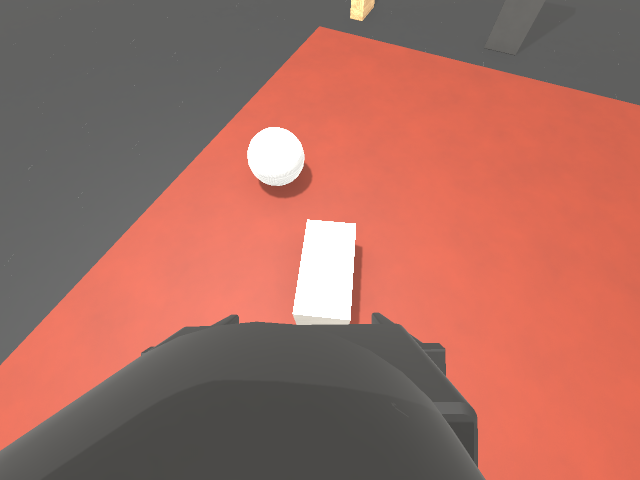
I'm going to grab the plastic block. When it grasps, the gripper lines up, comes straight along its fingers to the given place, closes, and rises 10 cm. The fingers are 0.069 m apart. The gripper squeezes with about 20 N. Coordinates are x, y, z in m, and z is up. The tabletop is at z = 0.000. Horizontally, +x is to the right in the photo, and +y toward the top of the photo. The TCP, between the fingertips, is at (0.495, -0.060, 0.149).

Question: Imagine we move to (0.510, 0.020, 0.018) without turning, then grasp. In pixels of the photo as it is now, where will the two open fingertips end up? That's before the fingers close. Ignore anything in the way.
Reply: (296, 273) and (362, 272)

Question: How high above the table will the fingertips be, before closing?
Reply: 0.018 m

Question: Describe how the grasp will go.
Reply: It's held firmly, and lifts cleanly.

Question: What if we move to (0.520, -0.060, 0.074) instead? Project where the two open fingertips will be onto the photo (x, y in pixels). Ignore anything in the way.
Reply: (298, 345) and (391, 344)

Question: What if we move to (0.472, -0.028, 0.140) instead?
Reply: (211, 272) and (326, 270)

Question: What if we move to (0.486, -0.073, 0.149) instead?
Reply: (216, 349) and (354, 347)

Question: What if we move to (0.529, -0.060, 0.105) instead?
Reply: (308, 338) and (414, 336)

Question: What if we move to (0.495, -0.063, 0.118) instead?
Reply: (251, 339) and (365, 337)

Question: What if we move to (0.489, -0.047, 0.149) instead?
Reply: (231, 298) and (358, 296)

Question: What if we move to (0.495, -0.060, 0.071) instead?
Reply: (265, 346) and (357, 345)

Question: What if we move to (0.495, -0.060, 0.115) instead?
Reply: (253, 335) and (364, 333)
